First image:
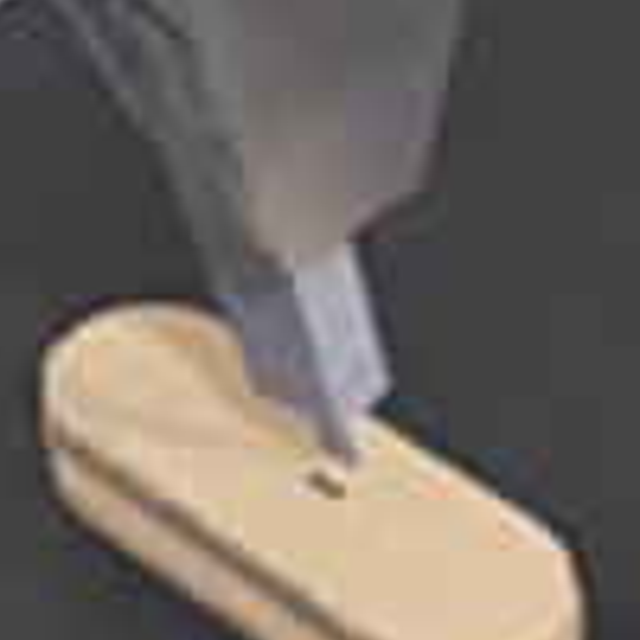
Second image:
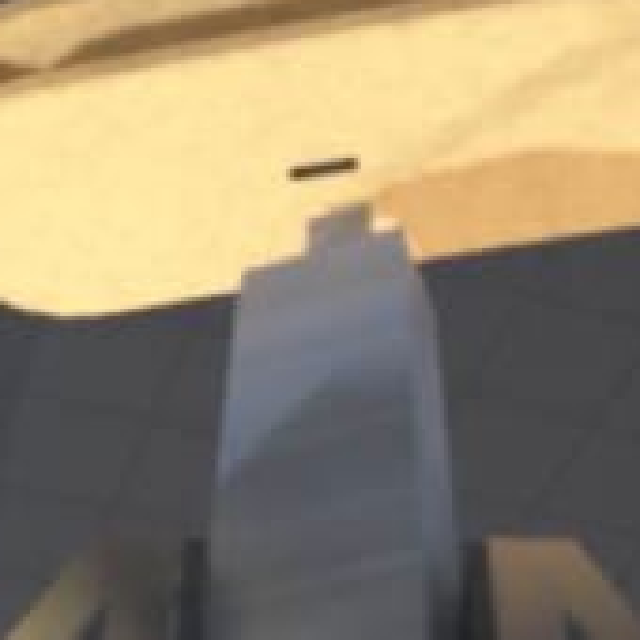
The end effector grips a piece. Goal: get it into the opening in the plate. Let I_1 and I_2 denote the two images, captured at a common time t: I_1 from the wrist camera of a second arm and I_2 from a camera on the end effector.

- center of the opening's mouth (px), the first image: x=326, y=486
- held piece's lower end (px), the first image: x=342, y=455
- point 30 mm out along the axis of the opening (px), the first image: x=308, y=224
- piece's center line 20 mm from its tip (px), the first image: x=295, y=311
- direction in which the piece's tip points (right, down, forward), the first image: [0.18, 0.70, 0.69]
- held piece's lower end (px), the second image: x=339, y=215
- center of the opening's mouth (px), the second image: x=323, y=169
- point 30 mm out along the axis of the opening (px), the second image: x=337, y=536
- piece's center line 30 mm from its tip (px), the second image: x=336, y=503
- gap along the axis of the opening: 1.6 mm
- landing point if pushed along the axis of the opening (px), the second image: x=338, y=199
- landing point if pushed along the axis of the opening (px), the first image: x=343, y=468
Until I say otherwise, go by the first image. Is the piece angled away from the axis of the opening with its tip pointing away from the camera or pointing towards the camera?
away
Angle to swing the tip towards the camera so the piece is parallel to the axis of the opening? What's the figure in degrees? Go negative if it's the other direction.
8
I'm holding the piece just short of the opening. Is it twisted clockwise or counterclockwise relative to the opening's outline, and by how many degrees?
Counterclockwise, 7 degrees.
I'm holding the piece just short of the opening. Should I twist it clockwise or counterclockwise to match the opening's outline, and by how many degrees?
Clockwise, 7 degrees.
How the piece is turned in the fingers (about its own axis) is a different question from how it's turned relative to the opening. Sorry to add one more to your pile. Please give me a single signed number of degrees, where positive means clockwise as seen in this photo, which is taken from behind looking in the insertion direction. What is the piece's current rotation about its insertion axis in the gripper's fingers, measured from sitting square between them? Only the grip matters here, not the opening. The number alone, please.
-19
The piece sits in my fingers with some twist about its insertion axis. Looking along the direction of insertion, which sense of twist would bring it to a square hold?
Clockwise
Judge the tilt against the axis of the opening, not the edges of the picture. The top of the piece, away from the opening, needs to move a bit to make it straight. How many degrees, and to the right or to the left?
9° to the right
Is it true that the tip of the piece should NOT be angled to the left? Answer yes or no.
no
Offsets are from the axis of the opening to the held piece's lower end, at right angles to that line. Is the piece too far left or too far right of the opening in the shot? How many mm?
Right, 1.6 mm
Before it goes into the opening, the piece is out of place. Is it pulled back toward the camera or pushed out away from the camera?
Pushed out
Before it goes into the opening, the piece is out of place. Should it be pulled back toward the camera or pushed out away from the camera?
Pulled back
